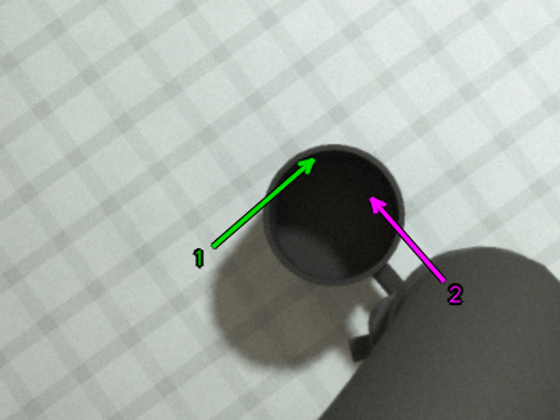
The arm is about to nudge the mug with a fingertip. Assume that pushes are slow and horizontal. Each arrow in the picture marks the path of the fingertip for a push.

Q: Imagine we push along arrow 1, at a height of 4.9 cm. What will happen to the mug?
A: It slides, and turns clockwise by about 55° (seen from above).
